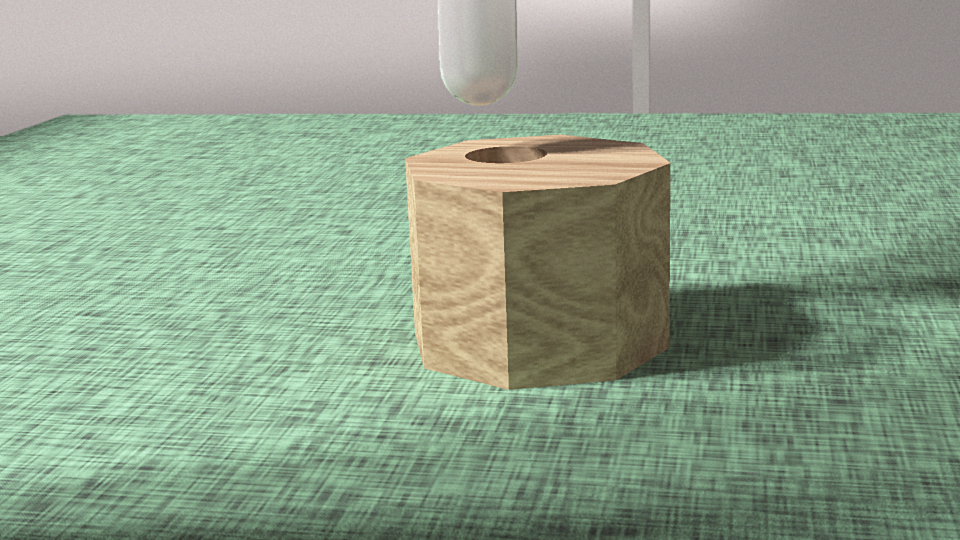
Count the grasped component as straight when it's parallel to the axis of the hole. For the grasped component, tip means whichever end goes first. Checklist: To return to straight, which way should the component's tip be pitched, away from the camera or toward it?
The tip should be pitched 2° away from the camera.

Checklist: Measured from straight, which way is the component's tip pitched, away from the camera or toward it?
The tip is pitched 2° toward the camera.

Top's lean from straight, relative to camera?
2° away from the camera.

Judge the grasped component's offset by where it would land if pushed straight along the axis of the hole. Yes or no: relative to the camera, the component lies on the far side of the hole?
Yes

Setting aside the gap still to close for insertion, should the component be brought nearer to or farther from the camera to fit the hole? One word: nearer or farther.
nearer

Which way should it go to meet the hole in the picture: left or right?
Right
